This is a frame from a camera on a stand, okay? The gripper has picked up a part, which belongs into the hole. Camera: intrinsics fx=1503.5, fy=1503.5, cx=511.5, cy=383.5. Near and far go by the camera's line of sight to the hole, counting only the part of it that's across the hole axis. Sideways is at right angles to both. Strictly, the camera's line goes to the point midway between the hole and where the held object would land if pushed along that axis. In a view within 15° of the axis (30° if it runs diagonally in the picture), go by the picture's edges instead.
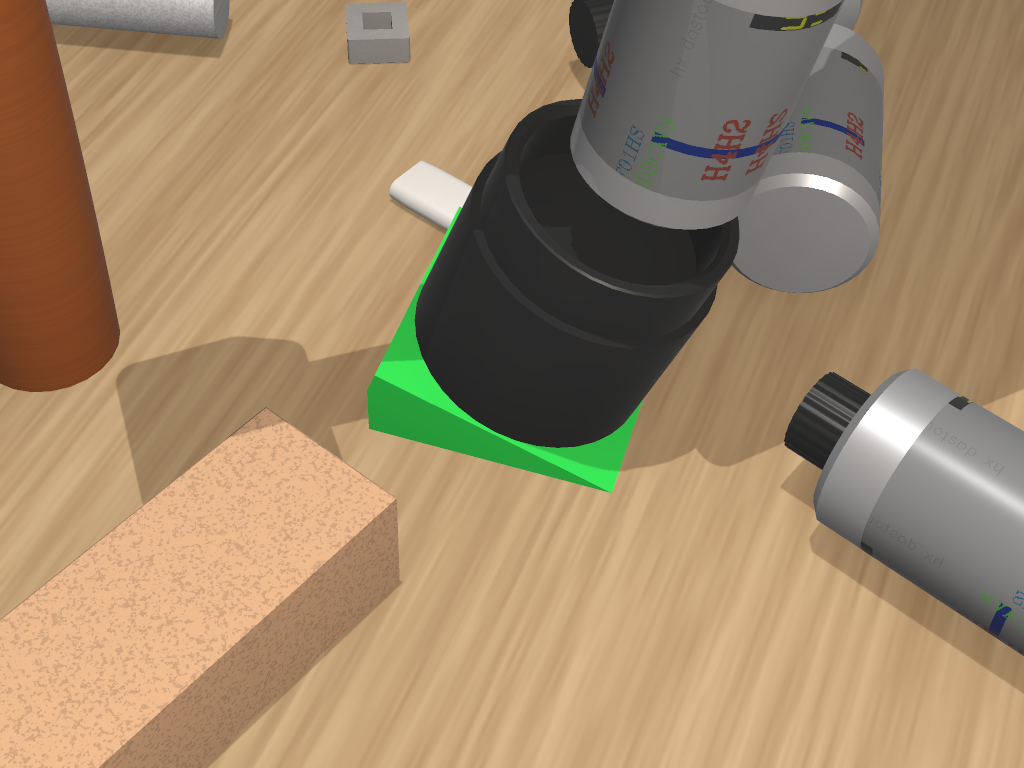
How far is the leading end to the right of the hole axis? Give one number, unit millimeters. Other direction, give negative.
3.2

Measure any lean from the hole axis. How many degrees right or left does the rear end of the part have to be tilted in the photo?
8.6° right.

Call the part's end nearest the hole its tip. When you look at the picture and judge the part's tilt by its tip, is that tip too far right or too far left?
The tip is too far right.

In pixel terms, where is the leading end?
(660, 167)

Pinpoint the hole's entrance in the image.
(625, 193)

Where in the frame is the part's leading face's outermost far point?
(688, 122)

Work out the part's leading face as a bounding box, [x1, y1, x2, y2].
[578, 110, 741, 228]

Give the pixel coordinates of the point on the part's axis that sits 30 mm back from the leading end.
(710, 42)

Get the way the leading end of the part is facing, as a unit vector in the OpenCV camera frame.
[-0.21, 0.62, 0.76]

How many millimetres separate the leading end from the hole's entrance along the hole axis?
9.1 mm

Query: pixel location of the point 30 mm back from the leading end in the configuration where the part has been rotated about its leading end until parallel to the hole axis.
(733, 53)

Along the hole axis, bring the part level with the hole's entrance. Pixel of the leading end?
(640, 198)
